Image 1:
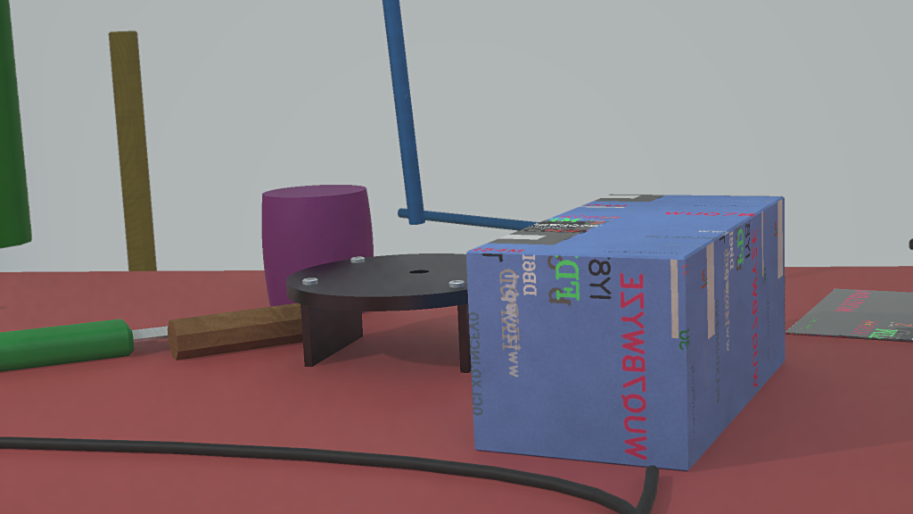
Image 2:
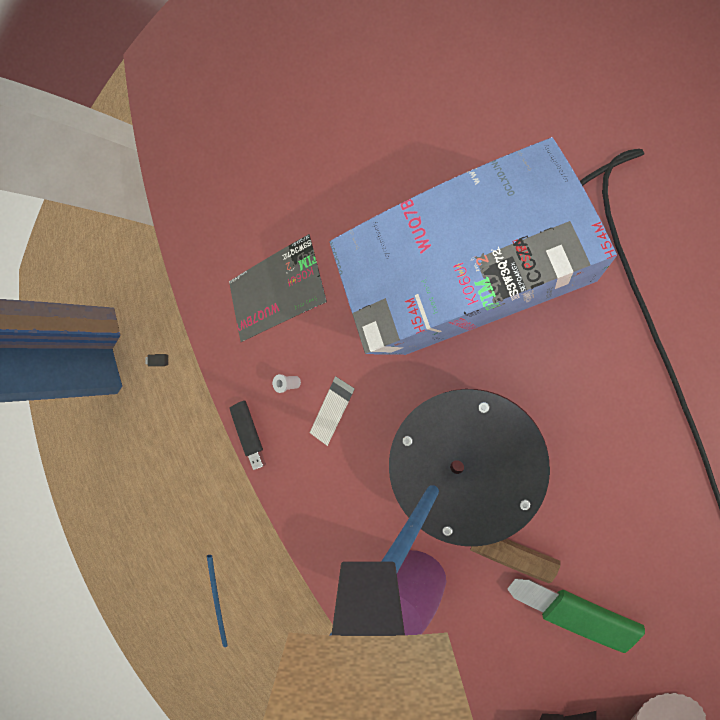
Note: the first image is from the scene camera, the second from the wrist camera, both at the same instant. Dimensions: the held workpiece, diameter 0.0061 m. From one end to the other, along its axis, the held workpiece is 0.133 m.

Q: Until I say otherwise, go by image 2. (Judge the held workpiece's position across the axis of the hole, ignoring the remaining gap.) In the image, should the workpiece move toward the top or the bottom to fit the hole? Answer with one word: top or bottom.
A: top
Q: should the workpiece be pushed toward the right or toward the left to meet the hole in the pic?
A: toward the right
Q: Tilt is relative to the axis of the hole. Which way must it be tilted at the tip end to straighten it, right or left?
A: right
